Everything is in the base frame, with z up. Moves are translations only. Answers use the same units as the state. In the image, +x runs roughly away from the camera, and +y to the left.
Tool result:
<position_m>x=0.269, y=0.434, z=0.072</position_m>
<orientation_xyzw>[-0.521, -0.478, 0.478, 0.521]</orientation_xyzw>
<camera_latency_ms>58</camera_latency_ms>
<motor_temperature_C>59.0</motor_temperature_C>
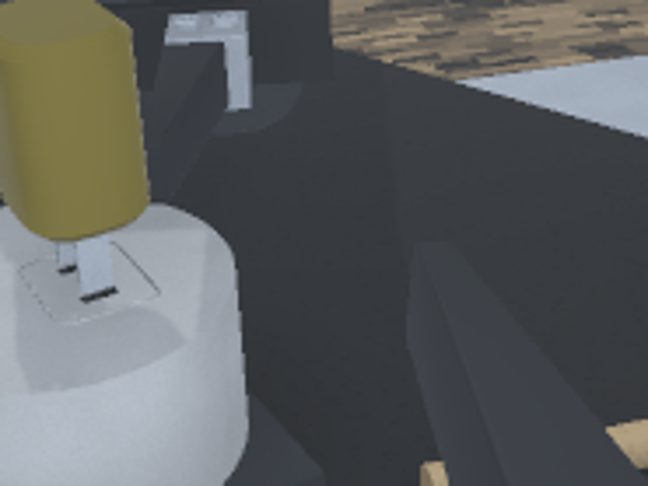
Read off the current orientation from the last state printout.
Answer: [-0.521, -0.478, 0.478, 0.521]
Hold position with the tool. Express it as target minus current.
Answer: x=0.000, y=0.000, z=0.000
